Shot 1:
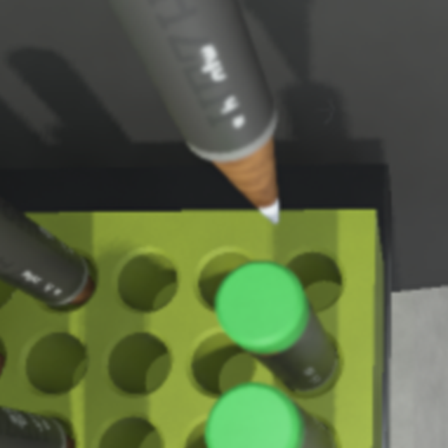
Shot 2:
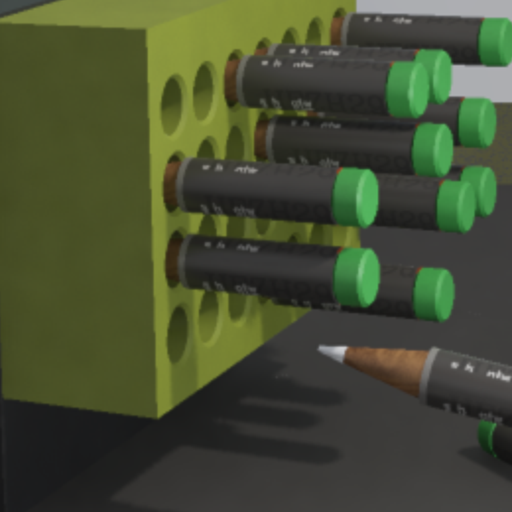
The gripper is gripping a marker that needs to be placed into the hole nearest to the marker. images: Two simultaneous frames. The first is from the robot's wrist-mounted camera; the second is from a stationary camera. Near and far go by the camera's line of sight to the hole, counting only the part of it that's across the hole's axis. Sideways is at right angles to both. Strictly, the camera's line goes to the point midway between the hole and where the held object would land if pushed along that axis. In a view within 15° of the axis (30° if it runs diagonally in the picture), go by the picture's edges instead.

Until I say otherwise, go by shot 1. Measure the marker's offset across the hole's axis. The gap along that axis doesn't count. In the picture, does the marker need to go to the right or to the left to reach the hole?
It needs to go to the right.
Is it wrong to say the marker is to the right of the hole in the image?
Yes
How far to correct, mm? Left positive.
-1.2 mm
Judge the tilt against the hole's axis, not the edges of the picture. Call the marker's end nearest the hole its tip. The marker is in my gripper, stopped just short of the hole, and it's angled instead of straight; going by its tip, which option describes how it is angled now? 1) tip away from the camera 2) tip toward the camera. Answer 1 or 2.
2
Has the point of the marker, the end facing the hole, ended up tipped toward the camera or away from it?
Toward the camera
